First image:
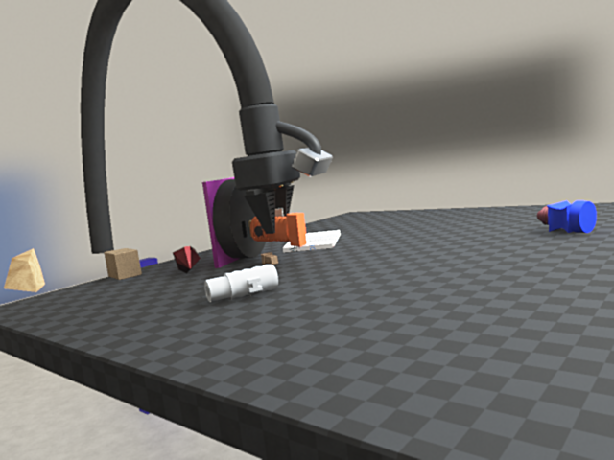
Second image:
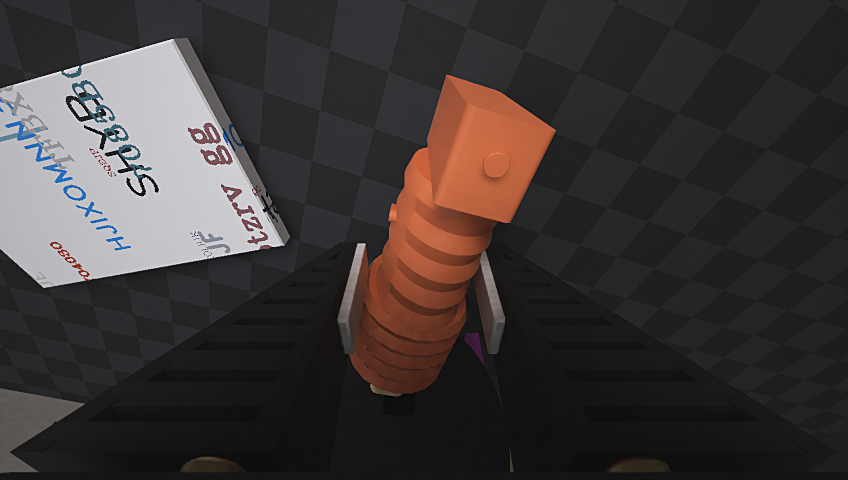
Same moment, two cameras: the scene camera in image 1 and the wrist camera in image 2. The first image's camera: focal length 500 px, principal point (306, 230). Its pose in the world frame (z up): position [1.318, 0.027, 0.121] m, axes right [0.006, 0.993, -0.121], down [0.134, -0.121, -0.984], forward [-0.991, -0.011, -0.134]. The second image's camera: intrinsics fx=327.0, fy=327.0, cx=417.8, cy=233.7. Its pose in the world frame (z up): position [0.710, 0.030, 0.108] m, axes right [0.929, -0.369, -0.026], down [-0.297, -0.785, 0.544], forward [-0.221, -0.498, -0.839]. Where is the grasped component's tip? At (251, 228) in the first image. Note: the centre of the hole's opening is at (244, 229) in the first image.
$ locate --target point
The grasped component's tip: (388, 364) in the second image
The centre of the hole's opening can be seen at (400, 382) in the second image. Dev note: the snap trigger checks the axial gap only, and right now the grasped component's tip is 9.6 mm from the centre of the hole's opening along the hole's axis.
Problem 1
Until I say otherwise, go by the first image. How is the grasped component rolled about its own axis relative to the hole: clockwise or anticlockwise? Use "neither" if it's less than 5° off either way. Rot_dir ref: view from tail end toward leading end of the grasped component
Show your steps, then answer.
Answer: Across its leading end, its midline runs from (250, 220) to (252, 236)
Matched to the hole, that would run from (251, 220) to (252, 236)
So it's rolled about 1° anticlockwise
Answer: neither
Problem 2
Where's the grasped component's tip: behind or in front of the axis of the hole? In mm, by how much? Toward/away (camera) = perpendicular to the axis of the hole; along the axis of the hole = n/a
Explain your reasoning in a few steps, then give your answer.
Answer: The first image: leading end at (251, 228), hole at (244, 229)
The second image: leading end at (388, 364), hole at (400, 382)
Let g be the gap along the axis, d the offset away from the first image's camera, and s the offset downward in the first image
s ≈ -0.6 mm
In the first image it looks 10.2 mm out along the axis: 0.87 g + 0.49 d = 10.2
In the second image it looks -3.7 mm across the axis (right is positive): -0.97 d + 0.25 s = -3.7
Solving: g = 9.7 mm, d = 3.7 mm
Answer: 3.7 mm behind
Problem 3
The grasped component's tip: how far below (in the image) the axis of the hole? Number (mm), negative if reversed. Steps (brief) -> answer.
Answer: Leading end at (251, 228), hole at (244, 229)
Gap along the axis ≈ 9.6 mm
Pushed straight in, it lands at (245, 228)
Its miss has a component of 0.4 px toward the top of the picture
Scale that way ≈ 0.76 px/mm
Offset = 0.4 / 0.76 = 0.5 mm
Answer: -0.5
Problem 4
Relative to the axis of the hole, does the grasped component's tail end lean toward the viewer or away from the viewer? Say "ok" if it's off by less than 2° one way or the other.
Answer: toward
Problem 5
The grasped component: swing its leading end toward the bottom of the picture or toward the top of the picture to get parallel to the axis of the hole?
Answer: down
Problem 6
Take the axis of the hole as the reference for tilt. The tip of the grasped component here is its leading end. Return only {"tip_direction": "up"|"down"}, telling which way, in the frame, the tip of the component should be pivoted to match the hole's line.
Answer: {"tip_direction": "down"}
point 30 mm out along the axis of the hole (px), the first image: (264, 228)
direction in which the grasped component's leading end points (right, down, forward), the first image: [-0.79, -0.02, 0.61]
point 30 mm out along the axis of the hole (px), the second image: (397, 320)
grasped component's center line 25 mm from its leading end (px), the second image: (408, 309)
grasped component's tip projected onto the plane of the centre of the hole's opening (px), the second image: (389, 382)
